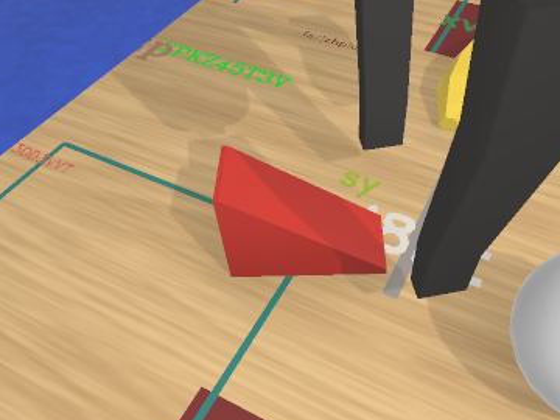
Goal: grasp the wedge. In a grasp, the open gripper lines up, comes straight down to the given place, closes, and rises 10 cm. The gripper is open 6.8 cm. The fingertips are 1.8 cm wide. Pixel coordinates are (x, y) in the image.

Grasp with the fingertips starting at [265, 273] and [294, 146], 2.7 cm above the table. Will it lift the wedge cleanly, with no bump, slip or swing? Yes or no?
Yes
